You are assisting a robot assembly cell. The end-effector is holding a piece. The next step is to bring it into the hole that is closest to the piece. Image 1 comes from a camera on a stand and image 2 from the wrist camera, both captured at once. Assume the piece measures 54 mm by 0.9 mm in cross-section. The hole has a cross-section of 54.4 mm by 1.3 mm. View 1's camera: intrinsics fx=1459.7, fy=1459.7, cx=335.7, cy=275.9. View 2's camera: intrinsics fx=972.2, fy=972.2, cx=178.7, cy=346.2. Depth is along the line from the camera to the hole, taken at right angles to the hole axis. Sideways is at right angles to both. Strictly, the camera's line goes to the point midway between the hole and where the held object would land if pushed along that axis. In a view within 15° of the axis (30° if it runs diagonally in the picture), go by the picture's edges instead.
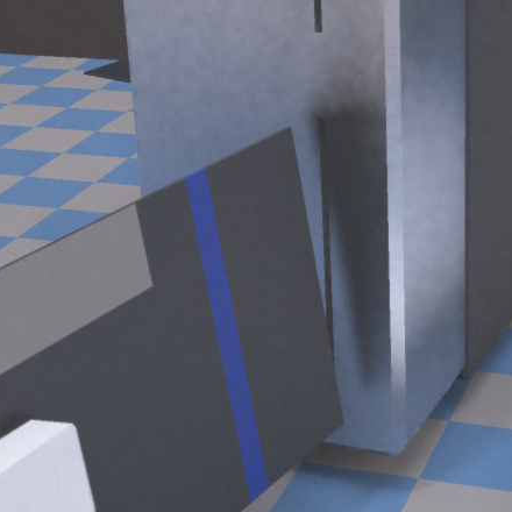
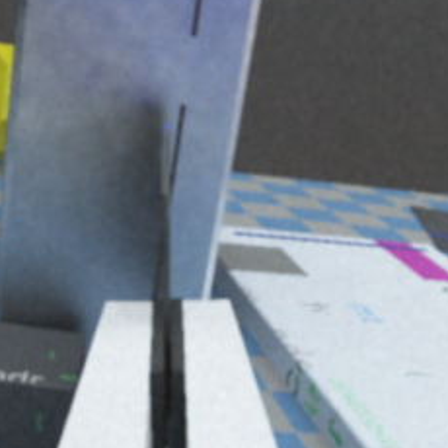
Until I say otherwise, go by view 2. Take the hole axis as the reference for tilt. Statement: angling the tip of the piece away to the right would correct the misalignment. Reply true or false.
false

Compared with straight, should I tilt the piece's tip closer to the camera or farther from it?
Closer to the camera.

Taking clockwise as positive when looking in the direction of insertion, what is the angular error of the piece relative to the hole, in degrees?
-9.3°

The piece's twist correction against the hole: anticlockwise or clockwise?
The twist correction is clockwise.

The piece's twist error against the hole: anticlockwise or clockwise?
The twist error is anticlockwise.
